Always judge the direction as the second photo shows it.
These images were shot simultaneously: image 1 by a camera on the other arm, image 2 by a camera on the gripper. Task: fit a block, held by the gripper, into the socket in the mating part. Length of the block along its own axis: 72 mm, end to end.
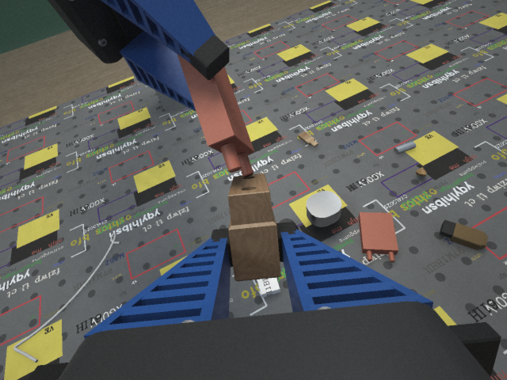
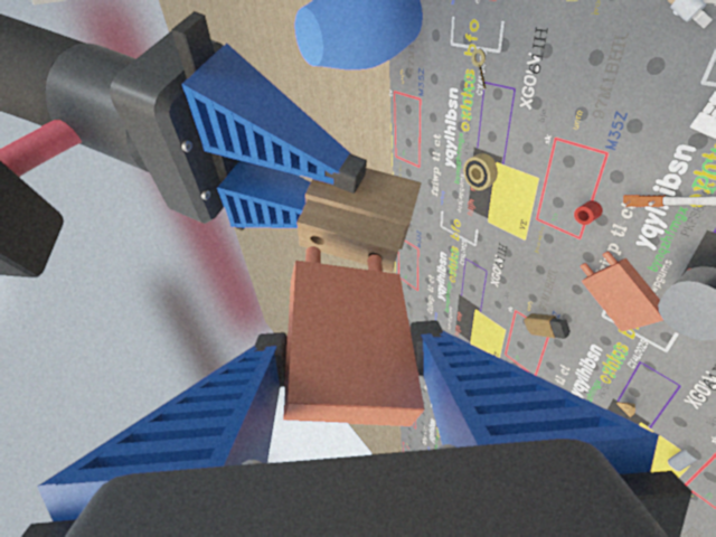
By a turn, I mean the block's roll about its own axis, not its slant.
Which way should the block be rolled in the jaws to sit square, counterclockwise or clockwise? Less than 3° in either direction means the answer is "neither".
Counterclockwise
